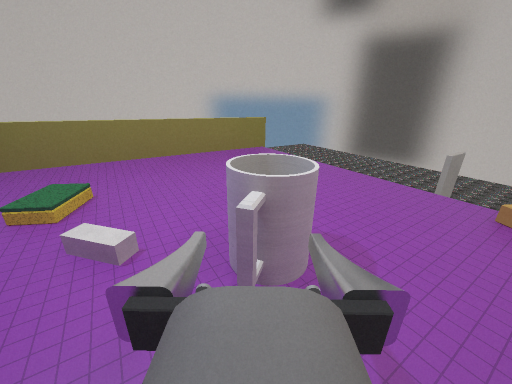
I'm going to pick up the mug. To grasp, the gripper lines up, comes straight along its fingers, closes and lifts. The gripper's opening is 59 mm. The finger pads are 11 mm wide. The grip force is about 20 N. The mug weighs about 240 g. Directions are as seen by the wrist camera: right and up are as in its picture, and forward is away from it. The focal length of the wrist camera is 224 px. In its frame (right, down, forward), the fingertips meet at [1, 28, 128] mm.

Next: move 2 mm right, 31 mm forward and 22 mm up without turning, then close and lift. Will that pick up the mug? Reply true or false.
true

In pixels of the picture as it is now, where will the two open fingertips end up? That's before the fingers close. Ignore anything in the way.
[217, 200] and [300, 201]

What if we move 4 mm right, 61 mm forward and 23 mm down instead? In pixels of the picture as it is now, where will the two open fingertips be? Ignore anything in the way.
[227, 251] and [296, 252]

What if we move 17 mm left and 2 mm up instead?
[175, 236] and [278, 237]
